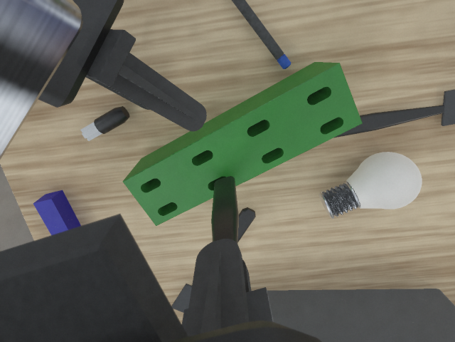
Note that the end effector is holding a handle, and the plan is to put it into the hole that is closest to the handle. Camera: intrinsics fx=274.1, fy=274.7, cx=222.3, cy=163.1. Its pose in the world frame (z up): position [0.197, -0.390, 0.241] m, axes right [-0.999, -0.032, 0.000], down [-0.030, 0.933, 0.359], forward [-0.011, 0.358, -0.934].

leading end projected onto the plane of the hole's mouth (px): (224, 180)
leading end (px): (224, 180)
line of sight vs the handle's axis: 21°
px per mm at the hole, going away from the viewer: 1.2
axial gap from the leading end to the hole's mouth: 0 mm
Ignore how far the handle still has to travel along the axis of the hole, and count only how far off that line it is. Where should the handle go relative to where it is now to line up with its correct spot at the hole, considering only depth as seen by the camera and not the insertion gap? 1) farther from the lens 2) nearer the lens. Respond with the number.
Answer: 1
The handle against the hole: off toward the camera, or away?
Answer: toward the camera
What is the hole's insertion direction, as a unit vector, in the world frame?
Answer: [0.00, 0.00, -1.00]
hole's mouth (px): (218, 183)
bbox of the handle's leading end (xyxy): [218, 176, 230, 183]
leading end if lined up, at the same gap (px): (218, 183)
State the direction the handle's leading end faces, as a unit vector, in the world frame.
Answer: [-0.01, 0.06, -1.00]
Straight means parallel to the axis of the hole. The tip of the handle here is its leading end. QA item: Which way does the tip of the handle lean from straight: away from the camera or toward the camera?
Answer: The tip leans 3° away from the camera.
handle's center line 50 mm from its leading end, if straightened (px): (225, 215)
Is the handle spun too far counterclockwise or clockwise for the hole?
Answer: Clockwise
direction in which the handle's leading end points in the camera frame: [0.00, -0.30, 0.95]
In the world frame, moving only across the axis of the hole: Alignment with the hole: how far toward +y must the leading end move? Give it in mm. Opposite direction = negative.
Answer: 3
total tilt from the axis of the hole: 3°
